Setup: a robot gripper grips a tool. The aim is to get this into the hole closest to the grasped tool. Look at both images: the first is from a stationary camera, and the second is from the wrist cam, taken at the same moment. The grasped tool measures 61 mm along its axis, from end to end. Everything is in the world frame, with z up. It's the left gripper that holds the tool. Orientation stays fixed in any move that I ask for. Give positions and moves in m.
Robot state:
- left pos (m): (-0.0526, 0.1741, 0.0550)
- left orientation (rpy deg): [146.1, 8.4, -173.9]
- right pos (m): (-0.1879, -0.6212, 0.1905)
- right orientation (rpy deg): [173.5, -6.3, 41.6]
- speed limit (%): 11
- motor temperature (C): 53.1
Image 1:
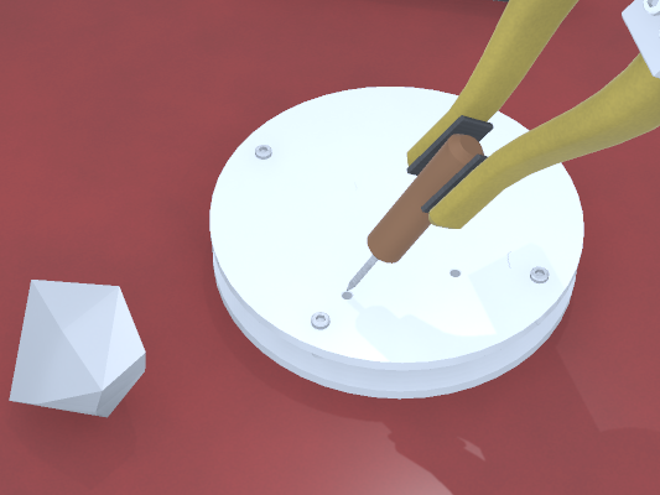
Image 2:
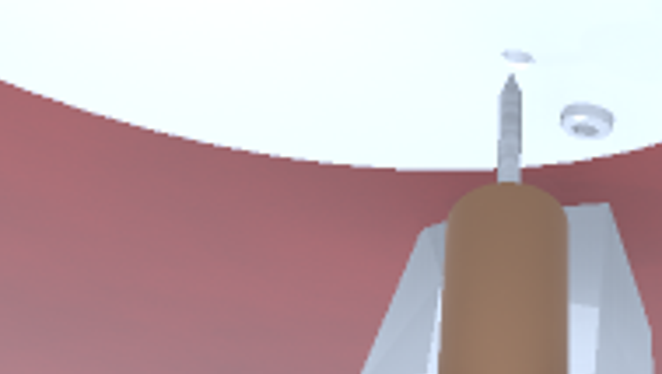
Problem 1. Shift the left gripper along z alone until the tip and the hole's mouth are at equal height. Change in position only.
(0.0000, 0.0000, -0.0015)
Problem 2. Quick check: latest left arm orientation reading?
[146.1, 8.4, -173.9]
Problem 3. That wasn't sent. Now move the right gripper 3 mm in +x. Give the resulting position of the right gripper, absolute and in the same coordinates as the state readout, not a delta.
(-0.1849, -0.6212, 0.1905)
